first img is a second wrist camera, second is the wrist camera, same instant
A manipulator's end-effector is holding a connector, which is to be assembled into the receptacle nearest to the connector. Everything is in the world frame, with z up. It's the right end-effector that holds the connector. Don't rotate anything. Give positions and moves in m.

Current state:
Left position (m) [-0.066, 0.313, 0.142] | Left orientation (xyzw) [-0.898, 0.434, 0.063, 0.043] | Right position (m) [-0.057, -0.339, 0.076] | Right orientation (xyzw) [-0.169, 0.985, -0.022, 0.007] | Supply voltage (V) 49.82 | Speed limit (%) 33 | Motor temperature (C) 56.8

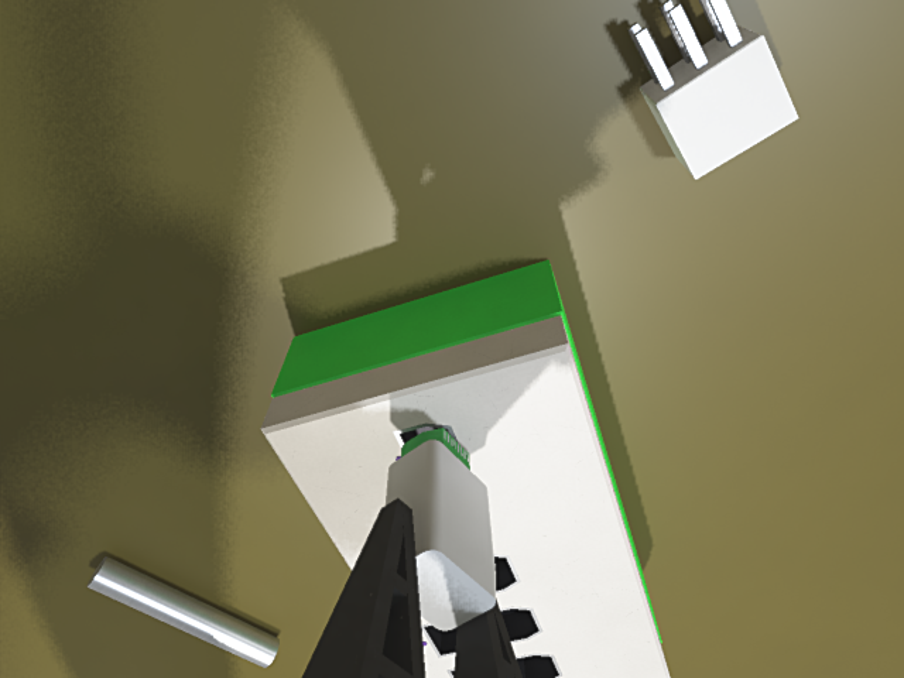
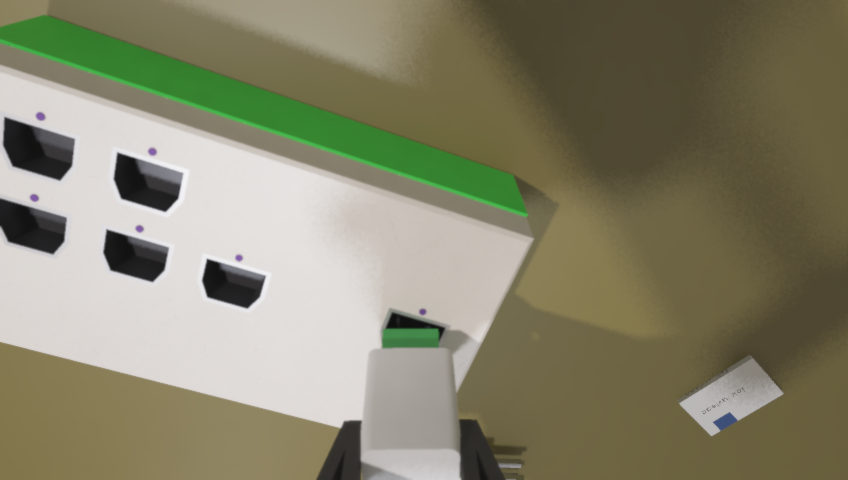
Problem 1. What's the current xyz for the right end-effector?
[-0.057, -0.339, 0.076]

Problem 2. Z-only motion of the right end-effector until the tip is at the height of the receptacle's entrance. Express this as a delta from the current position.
[0.000, 0.000, -0.001]
